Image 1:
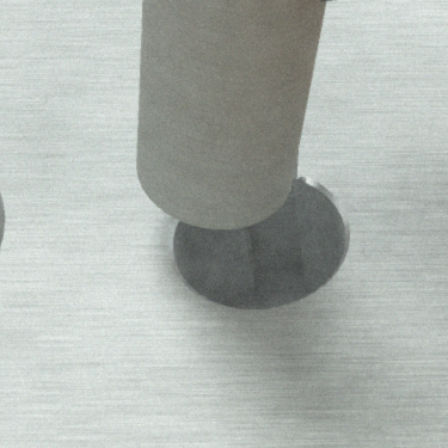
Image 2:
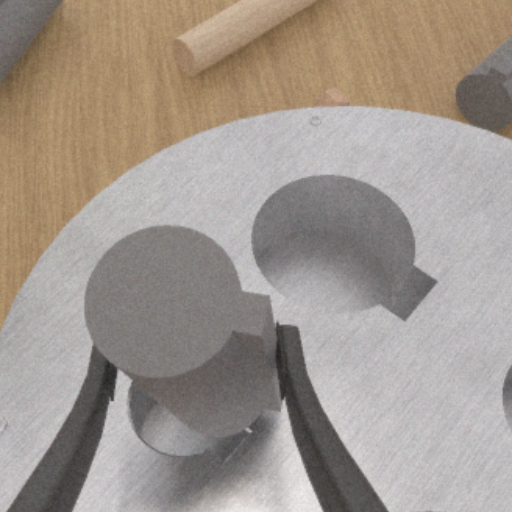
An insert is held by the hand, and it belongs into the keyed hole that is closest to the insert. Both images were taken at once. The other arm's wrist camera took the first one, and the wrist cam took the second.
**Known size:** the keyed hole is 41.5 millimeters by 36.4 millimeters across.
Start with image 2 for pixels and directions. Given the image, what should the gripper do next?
Tilt the insert's upper end 8° to the right and 9° away from the viewer, pivoting on its tip. Turn it 29° clockwise, as seen from its upper end. Move the insert 11.8 mm to the left. Then slide it straight in.
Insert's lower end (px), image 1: [215, 169]
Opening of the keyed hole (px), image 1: [259, 236]
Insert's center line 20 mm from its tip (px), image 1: [223, 99]
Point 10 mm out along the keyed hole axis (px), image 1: [254, 205]
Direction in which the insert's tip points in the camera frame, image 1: [-0.21, 0.55, 0.81]
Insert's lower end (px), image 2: [218, 387]
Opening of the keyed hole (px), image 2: [183, 401]
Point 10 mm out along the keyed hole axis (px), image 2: [182, 391]
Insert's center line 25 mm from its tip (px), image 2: [207, 370]
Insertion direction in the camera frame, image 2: [0.01, 0.47, 0.88]
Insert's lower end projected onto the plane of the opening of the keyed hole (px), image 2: [218, 399]
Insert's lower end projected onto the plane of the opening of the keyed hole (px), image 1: [222, 206]

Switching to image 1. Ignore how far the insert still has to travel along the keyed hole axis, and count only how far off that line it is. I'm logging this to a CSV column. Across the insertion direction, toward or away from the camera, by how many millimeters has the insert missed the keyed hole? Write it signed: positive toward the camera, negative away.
-9.9
